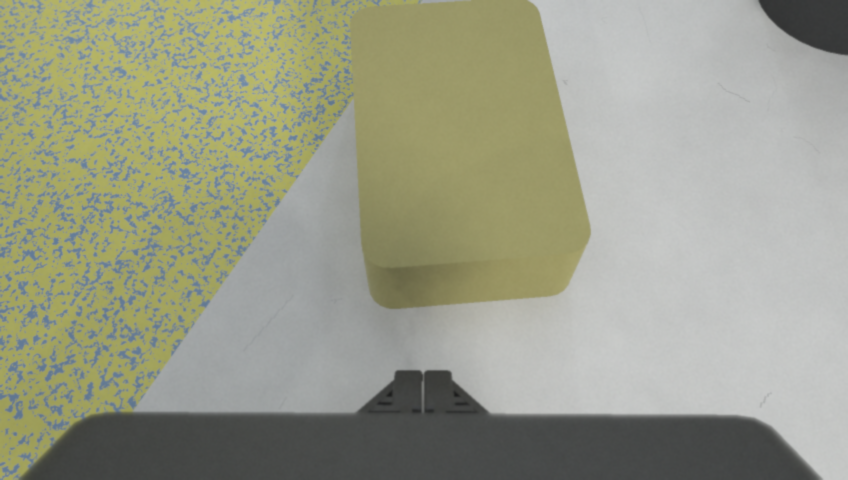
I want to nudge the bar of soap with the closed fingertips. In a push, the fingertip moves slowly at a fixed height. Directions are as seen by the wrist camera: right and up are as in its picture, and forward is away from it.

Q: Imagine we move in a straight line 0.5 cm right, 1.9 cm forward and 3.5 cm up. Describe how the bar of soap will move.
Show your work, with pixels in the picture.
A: The push goes from (423, 386) to (443, 232).
In the picture, it goes mostly up.
The center of mass is at (457, 145).
The push's line passes through the center of mass.
Pushing up, through the center of mass, slides it with almost no turn.
Answer: It slides along with almost no turn.

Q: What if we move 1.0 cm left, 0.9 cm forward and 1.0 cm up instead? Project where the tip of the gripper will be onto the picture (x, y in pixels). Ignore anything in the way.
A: (380, 335)

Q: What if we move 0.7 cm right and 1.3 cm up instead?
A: (454, 327)

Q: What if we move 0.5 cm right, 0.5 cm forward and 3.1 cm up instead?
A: (443, 250)
